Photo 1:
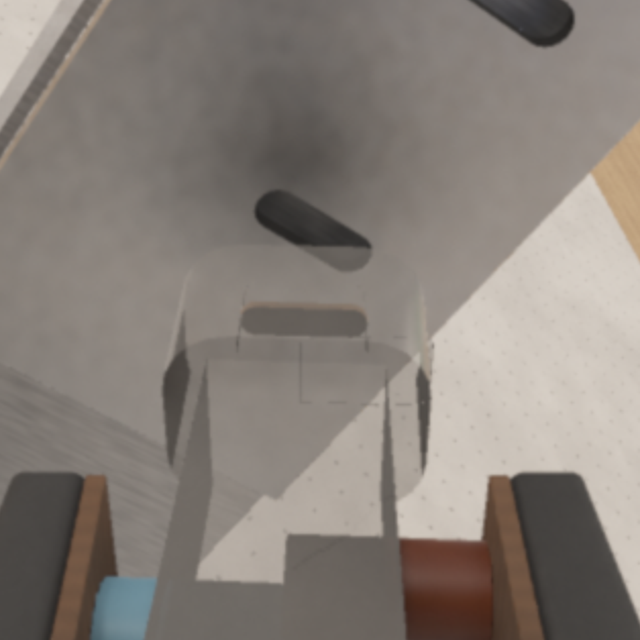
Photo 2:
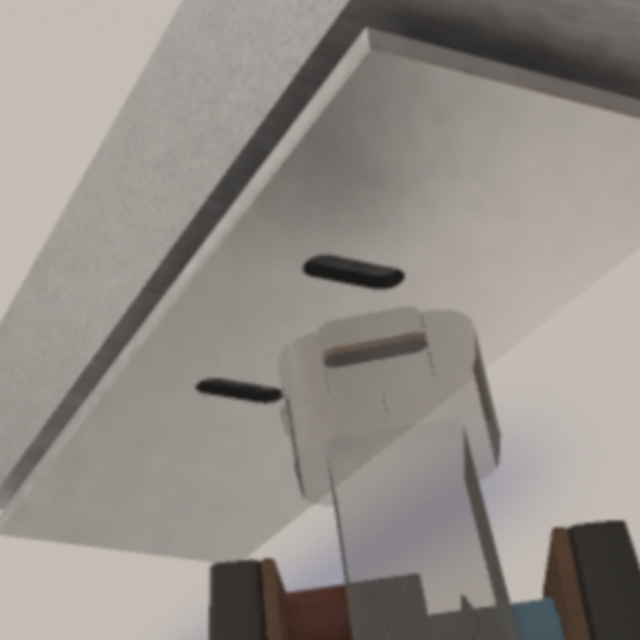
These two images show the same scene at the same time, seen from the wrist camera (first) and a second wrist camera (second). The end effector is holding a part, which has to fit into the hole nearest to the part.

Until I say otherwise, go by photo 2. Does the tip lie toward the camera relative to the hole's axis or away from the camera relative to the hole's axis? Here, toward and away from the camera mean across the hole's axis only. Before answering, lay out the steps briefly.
Photo 2: tip at (368, 320), hole at (353, 272)
Photo 1: tip at (305, 294), hole at (313, 231)
Let g be the gap along the axis, d the offset away from photo 2's camera, and s the offset to the right in photo 2
s ≈ 0.9 mm
In photo 2 it looks 5.6 mm out along the axis: 0.83 g + 0.55 d = 5.6
In photo 1 it looks 5.8 mm out along the axis: 0.54 g - 0.84 d - 0.02 s = 5.8
Solving: g = 8.0 mm, d = -1.8 mm
Answer: Toward
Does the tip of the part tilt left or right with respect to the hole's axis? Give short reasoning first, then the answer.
Tip at (368, 320)
30 mm back along its center line: (416, 563)
If it were straight, that would be at (403, 564)
The difference has a component of 13.7 px right
At about 9.97 px/mm, that's 13.7 / 9.97 = 1.4 mm
Its rear end leans asin(1.4 / 30) = 3° that way, so its tip points left
Answer: Left
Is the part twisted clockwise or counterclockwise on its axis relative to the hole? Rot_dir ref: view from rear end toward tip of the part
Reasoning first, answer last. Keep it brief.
Across its tip, its midline runs from (320, 329) to (417, 311)
Matched to the hole, that would run from (326, 313) to (409, 326)
So it's rolled about 35° counterclockwise
Answer: Counterclockwise
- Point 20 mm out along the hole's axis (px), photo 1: (316, 359)
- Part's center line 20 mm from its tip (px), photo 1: (295, 439)
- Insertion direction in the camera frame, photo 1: [0.00, -0.52, 0.85]
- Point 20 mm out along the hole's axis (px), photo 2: (374, 421)
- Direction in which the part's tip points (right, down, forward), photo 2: [-0.05, -0.88, 0.47]
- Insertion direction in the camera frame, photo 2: [0.00, -0.89, 0.46]
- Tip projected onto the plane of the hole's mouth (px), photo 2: (360, 262)
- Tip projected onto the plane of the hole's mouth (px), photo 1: (304, 247)
